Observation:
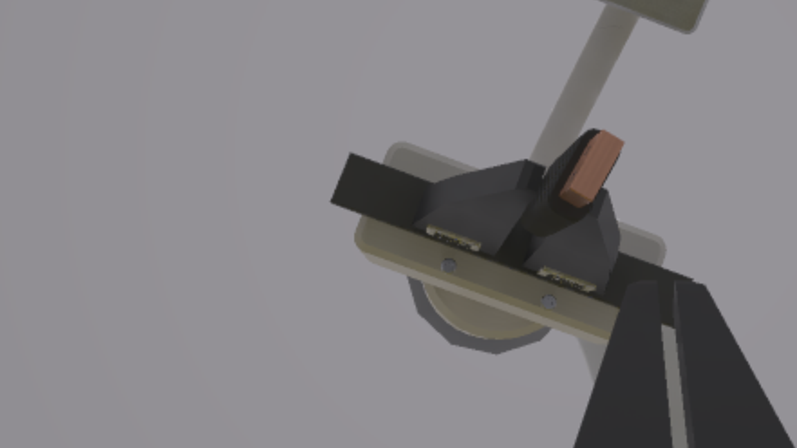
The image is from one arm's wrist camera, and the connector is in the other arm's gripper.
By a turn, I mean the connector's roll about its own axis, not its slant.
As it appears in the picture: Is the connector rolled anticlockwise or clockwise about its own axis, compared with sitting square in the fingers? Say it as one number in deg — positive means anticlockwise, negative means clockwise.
-10

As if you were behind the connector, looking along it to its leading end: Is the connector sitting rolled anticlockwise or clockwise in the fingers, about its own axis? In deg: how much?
anticlockwise, 10°
